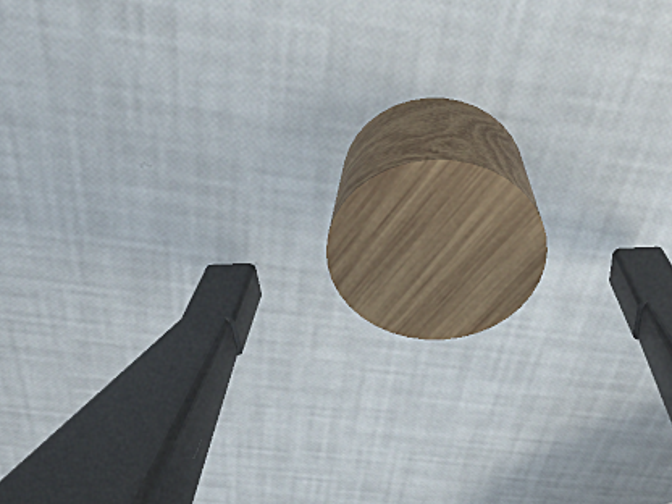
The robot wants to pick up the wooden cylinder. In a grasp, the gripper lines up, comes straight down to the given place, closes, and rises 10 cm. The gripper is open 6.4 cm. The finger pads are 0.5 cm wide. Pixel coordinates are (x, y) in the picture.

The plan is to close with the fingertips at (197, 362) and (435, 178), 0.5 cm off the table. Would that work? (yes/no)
no
